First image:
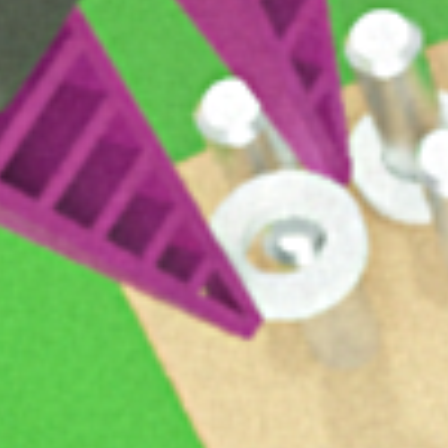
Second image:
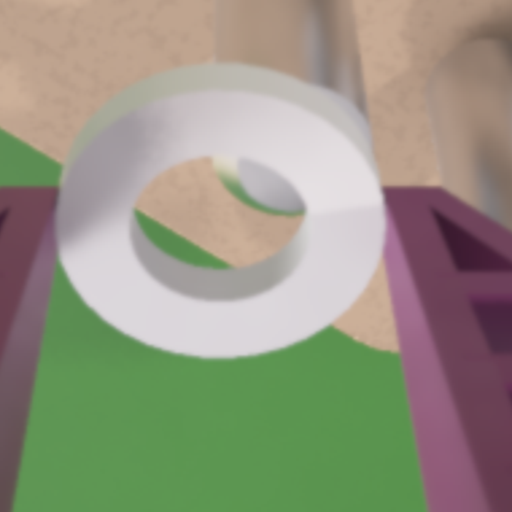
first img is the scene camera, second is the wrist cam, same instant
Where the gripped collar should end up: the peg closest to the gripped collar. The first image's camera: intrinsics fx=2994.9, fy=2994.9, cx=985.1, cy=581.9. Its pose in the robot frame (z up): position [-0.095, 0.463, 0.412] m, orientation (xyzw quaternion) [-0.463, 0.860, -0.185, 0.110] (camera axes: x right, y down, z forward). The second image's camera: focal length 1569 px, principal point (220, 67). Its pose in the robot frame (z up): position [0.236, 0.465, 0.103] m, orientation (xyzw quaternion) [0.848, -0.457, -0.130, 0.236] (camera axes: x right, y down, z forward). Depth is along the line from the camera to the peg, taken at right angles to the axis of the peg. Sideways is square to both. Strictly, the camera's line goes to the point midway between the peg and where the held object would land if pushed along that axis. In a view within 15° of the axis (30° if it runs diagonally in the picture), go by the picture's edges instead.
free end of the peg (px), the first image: (298, 225)
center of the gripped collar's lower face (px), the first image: (289, 252)
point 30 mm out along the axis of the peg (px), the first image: (253, 120)
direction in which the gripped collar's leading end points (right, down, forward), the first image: [0.02, 0.43, 0.90]
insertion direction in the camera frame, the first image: [0.02, 0.42, 0.91]
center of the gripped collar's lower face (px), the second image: (220, 198)
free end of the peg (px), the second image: (293, 166)
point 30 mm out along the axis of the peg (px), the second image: (309, 448)
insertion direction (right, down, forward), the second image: [0.01, -0.52, 0.86]
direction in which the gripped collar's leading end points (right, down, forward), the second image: [0.00, -0.51, 0.86]
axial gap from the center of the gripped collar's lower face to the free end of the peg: 1.6 mm
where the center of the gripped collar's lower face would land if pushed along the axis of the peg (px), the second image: (220, 186)
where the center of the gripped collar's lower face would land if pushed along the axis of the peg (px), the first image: (292, 257)

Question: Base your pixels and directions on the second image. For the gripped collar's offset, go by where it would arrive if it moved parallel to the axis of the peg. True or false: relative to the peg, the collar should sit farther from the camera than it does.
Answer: False

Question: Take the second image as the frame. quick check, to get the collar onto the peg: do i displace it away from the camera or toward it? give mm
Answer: toward the camera, 1.8 mm

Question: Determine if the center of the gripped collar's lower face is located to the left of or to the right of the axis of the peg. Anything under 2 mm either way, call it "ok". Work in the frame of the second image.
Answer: left

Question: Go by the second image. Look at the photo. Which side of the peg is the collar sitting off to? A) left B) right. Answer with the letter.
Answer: A
